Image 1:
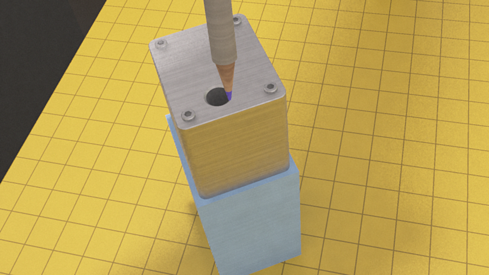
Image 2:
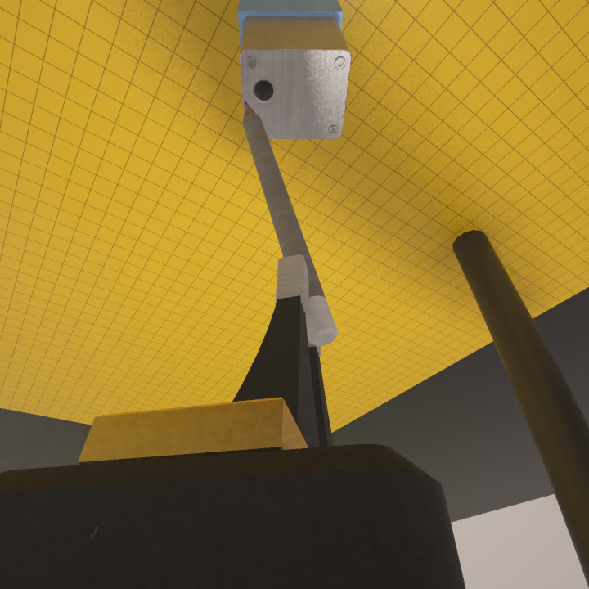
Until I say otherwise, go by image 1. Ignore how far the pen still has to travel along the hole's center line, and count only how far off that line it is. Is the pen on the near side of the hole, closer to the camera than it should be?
Yes

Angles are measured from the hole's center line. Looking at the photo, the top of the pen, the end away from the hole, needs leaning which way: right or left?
left

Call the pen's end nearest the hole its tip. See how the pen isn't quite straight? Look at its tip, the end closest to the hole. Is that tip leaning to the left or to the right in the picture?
Left

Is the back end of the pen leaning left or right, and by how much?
Right, 2°

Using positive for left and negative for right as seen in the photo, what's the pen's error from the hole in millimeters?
-4 mm

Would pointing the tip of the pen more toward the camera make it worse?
Yes

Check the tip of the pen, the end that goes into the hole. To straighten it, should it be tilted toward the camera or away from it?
Away from it
